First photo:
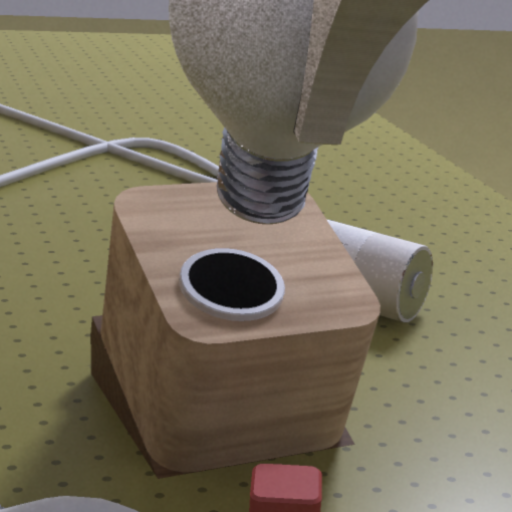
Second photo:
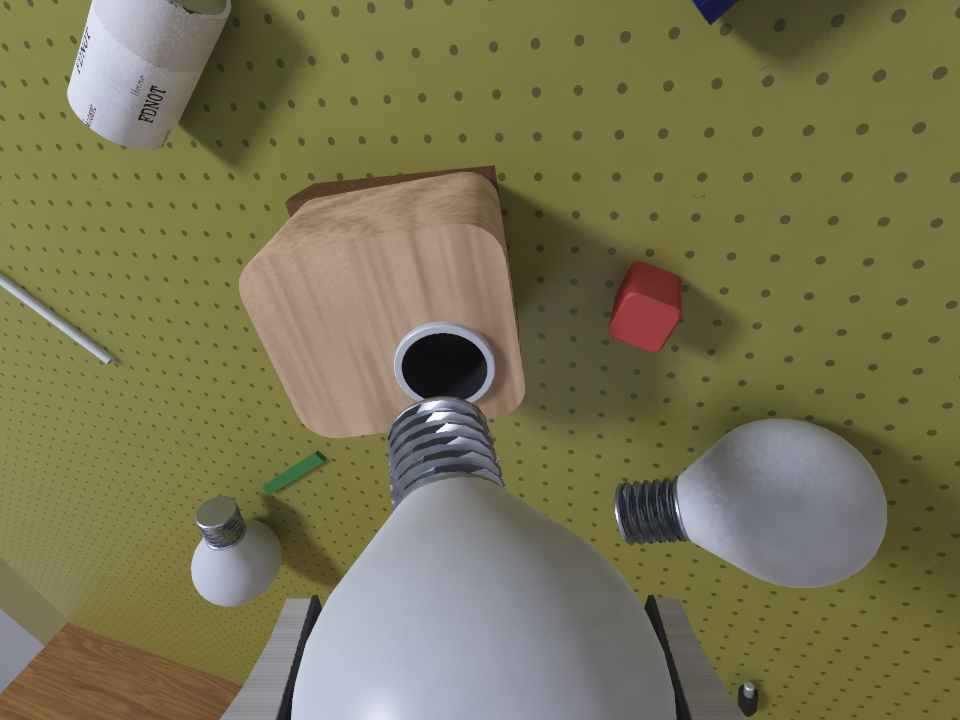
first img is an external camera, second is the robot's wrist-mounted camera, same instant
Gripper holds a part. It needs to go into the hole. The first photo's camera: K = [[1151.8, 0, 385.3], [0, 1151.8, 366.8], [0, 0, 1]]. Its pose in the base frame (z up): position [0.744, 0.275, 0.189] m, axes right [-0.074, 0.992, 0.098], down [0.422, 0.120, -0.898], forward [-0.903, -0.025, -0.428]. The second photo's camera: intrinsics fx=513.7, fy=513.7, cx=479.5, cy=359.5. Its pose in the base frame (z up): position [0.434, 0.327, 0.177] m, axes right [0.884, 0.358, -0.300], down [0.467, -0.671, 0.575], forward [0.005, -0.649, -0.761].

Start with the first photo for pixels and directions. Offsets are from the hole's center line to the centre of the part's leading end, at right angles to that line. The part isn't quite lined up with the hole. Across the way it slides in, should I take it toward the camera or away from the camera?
toward
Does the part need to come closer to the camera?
Yes.
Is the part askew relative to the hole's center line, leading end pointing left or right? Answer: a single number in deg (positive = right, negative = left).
0
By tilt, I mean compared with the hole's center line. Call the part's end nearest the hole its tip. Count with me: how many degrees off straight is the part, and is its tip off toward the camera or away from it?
11 degrees, away from the camera.
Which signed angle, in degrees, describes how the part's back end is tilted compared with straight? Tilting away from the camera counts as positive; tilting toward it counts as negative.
-11°
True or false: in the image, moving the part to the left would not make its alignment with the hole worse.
True
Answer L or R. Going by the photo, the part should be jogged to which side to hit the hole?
L
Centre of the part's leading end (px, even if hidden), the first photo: (260, 193)
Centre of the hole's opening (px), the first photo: (233, 279)
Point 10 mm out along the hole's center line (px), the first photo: (238, 253)
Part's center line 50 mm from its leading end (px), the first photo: (288, 50)
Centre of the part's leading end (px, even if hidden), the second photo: (437, 431)
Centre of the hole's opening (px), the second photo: (444, 369)
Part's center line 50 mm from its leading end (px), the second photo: (472, 630)
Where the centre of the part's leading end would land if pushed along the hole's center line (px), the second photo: (444, 361)
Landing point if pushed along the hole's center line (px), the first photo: (243, 280)
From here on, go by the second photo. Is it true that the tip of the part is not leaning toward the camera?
No
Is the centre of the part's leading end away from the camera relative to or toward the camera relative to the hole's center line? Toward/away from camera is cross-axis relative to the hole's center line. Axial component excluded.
Toward
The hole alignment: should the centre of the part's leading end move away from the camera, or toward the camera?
Away
